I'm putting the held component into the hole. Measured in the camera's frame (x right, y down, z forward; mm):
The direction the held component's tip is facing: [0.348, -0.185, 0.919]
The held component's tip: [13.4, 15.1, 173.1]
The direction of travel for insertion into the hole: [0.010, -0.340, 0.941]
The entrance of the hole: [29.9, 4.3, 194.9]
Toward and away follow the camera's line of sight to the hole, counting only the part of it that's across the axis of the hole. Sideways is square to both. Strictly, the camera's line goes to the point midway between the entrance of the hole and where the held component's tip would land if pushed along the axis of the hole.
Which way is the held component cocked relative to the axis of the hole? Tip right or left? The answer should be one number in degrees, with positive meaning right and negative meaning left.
17
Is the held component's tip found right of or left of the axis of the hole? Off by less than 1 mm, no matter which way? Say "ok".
Left
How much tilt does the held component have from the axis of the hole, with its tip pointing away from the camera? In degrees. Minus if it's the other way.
14
